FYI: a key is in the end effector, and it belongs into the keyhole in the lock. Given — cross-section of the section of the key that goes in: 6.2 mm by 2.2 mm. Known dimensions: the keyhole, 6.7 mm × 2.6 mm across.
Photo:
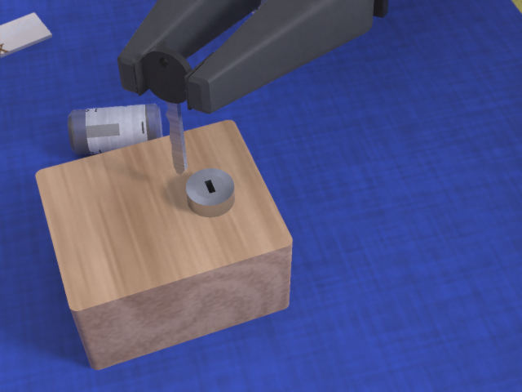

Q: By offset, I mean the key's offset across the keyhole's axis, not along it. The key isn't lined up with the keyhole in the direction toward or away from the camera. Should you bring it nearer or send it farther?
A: Nearer
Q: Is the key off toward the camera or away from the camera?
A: away from the camera
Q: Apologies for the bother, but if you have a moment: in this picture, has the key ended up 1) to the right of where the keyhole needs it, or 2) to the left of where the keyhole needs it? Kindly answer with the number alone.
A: 2
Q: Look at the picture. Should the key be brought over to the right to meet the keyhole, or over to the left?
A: right
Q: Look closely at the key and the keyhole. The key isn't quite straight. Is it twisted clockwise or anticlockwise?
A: anticlockwise
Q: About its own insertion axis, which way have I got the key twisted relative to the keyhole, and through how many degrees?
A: Counterclockwise, through 41 degrees.
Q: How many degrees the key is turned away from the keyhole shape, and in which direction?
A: 41° counterclockwise
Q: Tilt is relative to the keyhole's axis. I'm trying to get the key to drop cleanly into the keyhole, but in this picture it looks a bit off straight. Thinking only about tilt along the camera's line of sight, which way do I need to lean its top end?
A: Toward the camera
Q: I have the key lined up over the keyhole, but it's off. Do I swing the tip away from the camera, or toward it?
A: Away from the camera.
